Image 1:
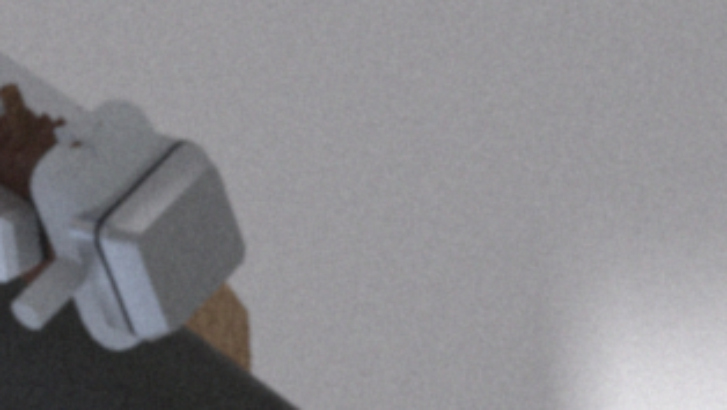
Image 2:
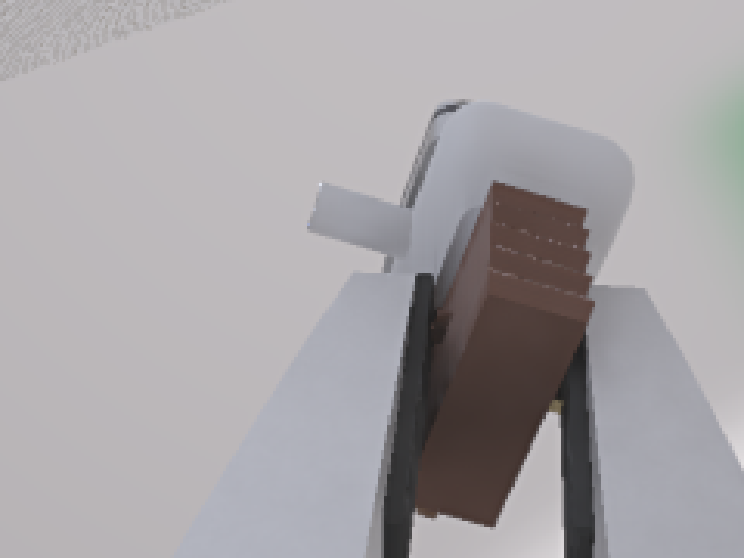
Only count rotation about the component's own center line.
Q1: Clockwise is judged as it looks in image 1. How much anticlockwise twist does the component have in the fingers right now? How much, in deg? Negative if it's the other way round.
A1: 17
